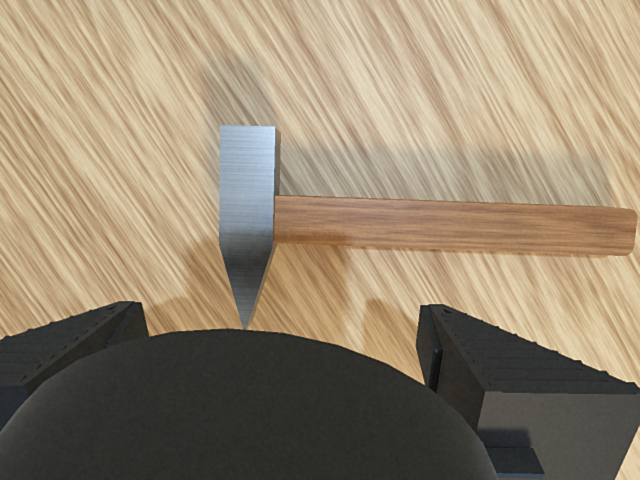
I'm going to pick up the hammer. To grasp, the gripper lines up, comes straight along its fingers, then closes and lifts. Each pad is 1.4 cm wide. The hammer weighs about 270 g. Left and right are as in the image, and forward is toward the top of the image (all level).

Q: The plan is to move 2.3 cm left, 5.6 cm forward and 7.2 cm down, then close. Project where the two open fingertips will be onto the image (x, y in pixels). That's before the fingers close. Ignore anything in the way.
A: [153, 136] and [330, 137]

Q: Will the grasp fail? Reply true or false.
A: false
